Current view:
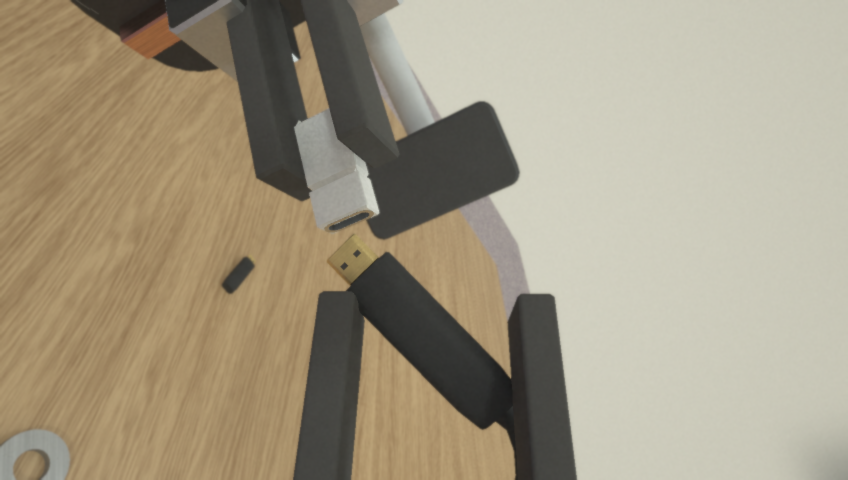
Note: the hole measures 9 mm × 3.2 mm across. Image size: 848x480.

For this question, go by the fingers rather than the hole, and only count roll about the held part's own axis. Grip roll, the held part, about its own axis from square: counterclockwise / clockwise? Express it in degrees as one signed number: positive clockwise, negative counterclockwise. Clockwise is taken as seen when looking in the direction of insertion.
-3
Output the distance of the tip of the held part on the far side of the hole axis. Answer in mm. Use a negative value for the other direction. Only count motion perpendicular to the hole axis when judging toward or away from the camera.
+2.4
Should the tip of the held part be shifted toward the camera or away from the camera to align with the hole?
toward
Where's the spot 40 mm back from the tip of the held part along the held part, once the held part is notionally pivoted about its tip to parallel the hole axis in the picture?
x=391, y=457
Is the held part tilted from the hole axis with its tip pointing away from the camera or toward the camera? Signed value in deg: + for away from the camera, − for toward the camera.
-16
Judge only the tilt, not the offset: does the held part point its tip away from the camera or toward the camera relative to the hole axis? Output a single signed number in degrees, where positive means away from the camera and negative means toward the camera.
-16
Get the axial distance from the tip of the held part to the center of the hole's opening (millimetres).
4.0 mm
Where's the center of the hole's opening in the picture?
x=348, y=221
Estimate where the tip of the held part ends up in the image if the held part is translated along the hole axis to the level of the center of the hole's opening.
x=335, y=229
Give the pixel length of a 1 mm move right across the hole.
5.1
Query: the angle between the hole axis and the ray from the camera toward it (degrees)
66 degrees
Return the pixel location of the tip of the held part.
x=340, y=247
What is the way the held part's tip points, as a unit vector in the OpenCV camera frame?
[-0.70, -0.71, -0.03]
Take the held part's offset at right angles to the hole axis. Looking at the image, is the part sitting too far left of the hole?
Yes
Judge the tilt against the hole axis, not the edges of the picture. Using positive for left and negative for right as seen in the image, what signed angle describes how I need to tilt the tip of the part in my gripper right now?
-30°
